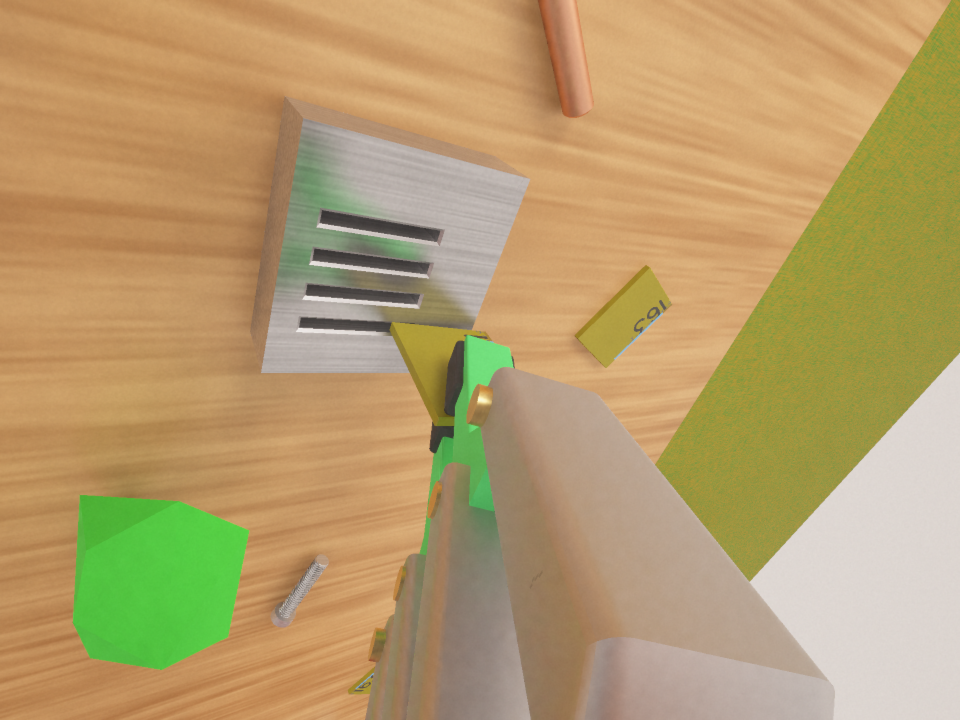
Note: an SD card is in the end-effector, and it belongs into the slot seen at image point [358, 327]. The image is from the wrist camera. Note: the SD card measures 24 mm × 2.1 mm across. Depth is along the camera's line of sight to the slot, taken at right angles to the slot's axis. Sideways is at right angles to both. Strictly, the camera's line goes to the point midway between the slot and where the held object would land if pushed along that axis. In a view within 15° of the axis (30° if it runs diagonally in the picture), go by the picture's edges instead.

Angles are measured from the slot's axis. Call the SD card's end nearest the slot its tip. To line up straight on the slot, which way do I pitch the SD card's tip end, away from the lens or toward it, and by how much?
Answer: Toward the lens, 3°
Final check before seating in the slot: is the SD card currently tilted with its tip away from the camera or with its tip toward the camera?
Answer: It is tilted with its tip 3° away from the camera.
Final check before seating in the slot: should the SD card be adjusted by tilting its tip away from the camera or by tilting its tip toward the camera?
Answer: It should be adjusted by tilting its tip 3° toward the camera.
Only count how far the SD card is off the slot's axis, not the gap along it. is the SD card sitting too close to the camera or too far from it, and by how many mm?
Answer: too far from the camera, 12 mm
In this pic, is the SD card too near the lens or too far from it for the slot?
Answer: Too far
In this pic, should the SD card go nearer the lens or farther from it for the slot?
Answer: Nearer
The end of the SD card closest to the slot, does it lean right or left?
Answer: It leans right.
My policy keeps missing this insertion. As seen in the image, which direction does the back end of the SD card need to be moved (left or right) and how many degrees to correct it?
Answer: Right, 4 degrees
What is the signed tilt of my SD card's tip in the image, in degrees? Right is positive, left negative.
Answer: 4°
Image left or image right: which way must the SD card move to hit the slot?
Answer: Image left
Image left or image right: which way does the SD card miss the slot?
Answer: Image right
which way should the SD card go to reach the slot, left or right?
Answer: left
